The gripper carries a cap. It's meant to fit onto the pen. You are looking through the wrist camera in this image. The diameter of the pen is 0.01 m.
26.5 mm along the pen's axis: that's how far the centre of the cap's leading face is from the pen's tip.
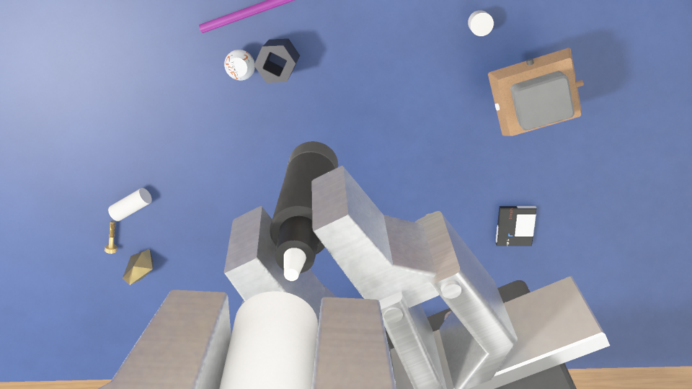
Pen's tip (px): (291, 274)
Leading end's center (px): (276, 323)
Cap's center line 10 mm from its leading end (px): (271, 366)
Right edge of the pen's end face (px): (298, 276)
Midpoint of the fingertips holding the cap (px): (276, 346)
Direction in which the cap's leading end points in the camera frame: [-0.02, -0.46, 0.89]
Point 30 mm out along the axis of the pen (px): (270, 377)
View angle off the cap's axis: 40°
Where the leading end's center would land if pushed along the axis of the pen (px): (294, 240)
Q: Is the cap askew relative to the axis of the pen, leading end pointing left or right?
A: Left
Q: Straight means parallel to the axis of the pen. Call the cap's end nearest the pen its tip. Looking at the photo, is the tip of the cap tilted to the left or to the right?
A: To the left.
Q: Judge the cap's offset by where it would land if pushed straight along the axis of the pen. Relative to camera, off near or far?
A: Near
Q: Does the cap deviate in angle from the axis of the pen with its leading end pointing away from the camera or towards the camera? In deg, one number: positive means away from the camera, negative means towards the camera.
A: 1
